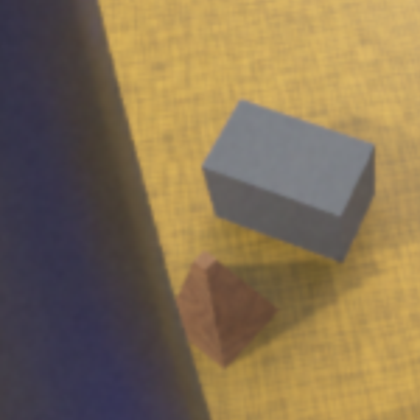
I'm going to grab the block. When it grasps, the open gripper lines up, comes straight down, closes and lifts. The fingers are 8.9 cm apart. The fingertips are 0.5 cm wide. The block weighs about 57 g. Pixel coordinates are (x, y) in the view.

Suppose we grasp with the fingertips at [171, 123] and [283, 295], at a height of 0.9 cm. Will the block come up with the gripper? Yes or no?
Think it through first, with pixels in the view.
Way in: clear.
The fingers overlap it by 2.8 cm from their tips.
They meet a corner or a slope.
That's too steep for friction to hold.
Answer: No
